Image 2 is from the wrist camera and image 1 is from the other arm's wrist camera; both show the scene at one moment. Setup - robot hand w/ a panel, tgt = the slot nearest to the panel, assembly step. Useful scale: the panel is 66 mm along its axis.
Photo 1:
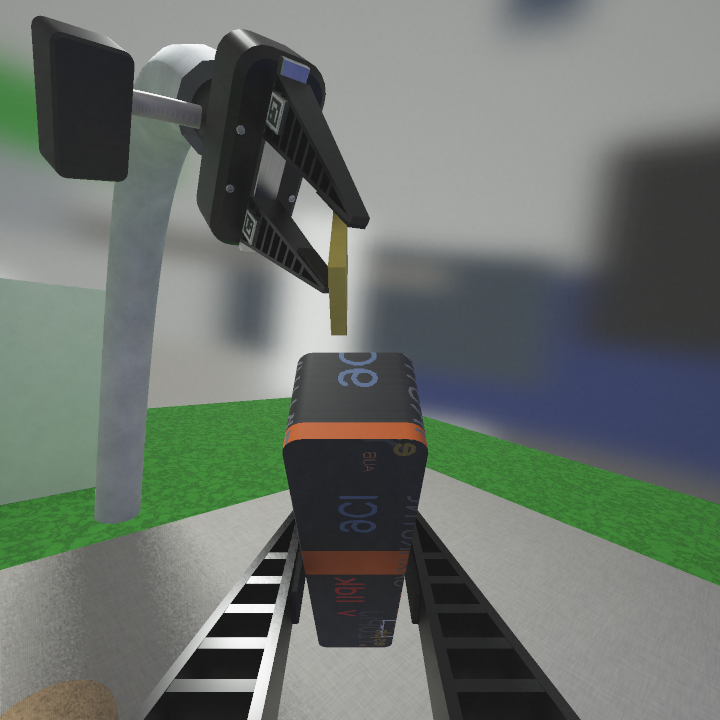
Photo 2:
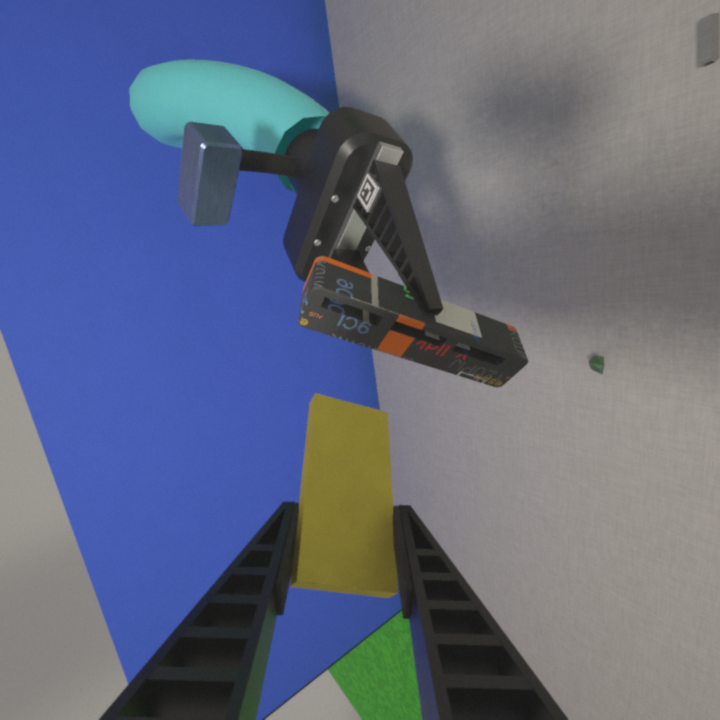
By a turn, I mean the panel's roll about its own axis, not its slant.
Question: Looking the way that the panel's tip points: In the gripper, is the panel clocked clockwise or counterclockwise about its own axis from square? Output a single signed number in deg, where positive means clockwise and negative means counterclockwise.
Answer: 21
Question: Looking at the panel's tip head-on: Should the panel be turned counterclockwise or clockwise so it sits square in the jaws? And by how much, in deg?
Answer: Clockwise, 21°
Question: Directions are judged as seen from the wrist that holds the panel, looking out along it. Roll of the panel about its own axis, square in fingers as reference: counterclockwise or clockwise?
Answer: Clockwise
